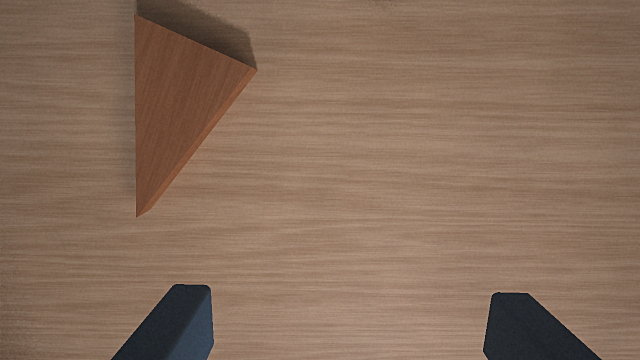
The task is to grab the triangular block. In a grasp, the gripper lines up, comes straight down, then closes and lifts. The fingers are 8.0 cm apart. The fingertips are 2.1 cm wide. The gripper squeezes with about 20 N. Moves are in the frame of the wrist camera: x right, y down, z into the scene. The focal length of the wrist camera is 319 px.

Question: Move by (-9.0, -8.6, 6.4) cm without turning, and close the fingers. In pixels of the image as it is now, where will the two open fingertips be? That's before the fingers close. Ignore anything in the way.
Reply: (75, 86) and (237, 90)

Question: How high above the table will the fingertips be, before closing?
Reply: 2.1 cm

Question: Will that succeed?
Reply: No
